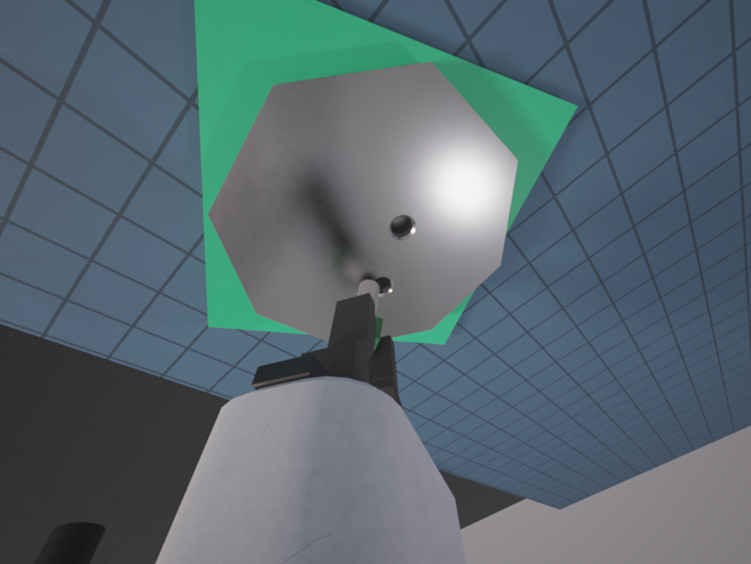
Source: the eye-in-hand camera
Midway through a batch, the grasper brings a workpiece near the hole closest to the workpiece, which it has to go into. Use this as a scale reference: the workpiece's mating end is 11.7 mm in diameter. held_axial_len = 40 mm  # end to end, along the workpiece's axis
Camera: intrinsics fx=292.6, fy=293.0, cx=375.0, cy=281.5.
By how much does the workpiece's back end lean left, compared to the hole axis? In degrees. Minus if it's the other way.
18

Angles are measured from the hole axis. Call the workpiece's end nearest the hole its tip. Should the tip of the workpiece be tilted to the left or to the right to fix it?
The tip should be tilted to the left.

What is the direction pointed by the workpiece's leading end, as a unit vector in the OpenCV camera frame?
[0.13, -0.66, 0.74]

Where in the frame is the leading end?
[369, 287]

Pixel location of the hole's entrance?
[381, 286]

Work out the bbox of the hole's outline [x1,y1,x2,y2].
[372, 278, 391, 295]

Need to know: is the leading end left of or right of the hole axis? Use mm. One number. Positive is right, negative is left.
-7

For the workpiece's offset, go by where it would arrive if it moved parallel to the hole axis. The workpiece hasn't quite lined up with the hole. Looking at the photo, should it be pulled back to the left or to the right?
It should be pulled back to the right.

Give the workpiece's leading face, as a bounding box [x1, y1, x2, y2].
[359, 279, 379, 294]

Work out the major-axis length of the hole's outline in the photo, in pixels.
20 px

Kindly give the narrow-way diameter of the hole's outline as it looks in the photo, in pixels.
16 px

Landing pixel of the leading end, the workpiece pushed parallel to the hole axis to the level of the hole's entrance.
[368, 284]

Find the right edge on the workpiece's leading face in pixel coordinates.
[379, 286]

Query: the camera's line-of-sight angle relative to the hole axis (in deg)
38°

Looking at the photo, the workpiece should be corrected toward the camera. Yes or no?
No

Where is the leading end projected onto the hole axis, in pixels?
[382, 290]
